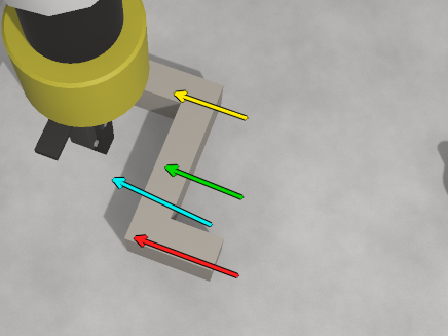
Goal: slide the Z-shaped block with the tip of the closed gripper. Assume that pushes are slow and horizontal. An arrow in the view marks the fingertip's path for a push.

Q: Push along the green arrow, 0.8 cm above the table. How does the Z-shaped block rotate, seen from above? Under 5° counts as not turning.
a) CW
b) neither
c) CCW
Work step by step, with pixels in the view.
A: The push goes from [241, 197] to [167, 167].
In the view, it goes mostly left.
The center of mass is at [175, 167]. Projected to the push's height, it's at [175, 172].
The push's line passes through the center of mass.
Pushing left, through the center of mass, slides it with almost no turn.
Answer: b
